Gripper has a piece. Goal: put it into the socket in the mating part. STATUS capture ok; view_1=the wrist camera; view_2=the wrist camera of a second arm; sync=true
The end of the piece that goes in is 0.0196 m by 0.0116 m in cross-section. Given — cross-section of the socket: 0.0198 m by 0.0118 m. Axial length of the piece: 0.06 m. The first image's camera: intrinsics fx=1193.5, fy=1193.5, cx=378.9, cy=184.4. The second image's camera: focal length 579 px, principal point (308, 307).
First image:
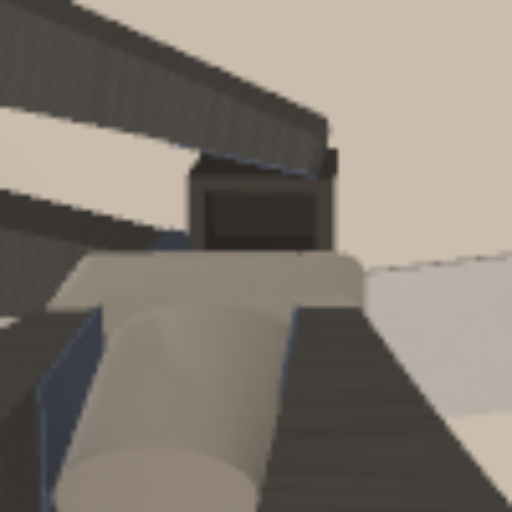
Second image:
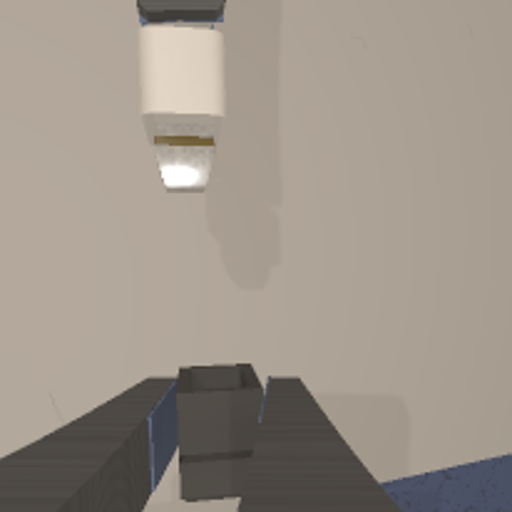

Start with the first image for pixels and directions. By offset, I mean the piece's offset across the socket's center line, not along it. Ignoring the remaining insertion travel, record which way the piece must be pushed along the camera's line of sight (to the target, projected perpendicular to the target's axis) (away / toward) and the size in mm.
Away, 5 mm
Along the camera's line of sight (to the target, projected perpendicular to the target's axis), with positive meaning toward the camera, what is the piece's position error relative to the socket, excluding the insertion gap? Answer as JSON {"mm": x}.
{"mm": 5}
